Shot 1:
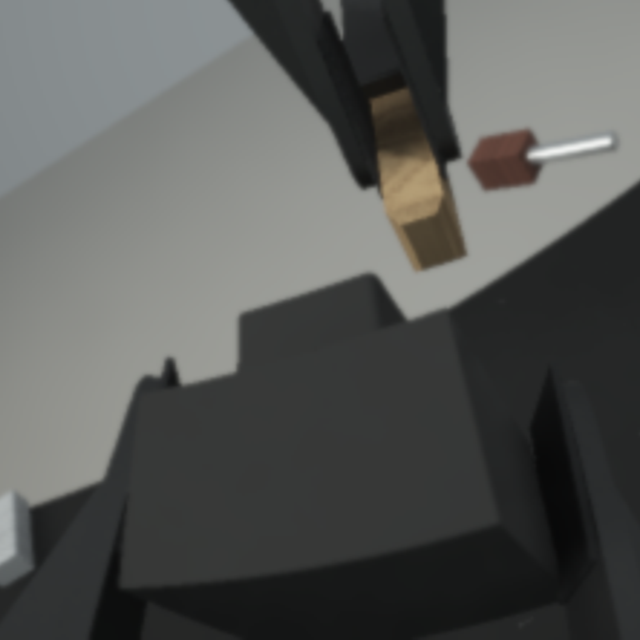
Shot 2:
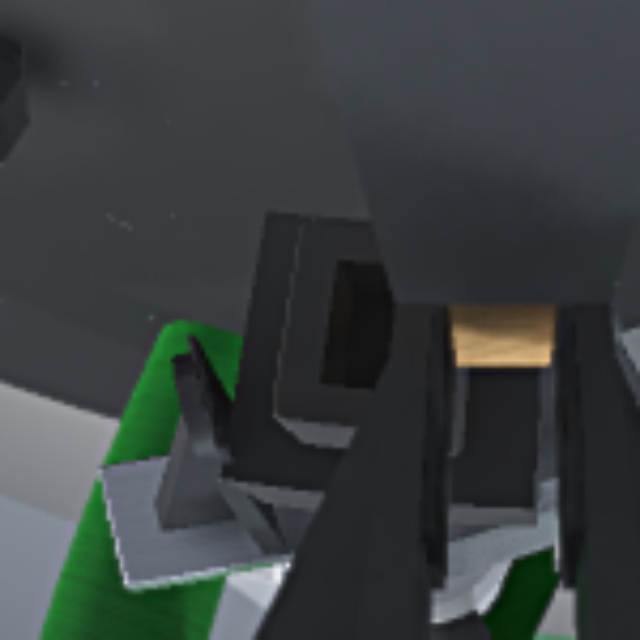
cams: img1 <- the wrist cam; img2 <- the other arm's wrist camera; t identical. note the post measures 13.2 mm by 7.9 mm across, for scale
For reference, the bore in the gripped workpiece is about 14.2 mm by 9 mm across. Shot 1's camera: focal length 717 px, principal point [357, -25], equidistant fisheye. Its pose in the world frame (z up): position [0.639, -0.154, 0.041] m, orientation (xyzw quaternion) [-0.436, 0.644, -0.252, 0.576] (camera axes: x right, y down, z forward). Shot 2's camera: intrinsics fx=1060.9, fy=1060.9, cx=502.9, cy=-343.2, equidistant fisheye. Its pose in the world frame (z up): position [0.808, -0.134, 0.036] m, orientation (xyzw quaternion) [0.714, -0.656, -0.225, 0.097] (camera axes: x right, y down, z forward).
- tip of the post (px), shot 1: [429, 243]
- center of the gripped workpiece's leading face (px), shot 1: [342, 342]
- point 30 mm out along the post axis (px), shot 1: [465, 437]
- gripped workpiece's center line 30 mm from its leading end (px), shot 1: [367, 561]
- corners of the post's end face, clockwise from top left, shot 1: [400, 224], [436, 213], [456, 260], [423, 270]
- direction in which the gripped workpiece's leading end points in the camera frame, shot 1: [-0.10, -0.41, 0.91]
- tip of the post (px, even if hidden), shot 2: [503, 303]
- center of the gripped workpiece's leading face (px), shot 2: [371, 325]
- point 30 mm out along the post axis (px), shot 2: [503, 376]
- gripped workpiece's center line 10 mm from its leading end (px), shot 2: [384, 349]
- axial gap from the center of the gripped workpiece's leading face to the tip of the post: 11.9 mm
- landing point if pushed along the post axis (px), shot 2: [358, 290]
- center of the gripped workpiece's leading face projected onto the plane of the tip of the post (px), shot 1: [339, 274]

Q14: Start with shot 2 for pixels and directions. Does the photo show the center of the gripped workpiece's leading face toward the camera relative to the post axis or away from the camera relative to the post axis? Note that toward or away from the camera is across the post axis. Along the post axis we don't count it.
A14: away

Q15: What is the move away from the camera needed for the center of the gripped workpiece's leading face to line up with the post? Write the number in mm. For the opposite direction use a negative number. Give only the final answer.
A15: -3.7

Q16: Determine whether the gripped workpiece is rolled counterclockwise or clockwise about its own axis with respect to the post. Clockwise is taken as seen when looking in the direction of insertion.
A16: counterclockwise

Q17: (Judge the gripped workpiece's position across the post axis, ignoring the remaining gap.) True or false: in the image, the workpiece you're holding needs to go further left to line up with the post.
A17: False

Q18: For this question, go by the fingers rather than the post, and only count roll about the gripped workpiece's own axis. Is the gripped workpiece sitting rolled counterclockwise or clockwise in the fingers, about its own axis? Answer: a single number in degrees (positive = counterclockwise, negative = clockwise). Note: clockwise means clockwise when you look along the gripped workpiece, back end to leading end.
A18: +23
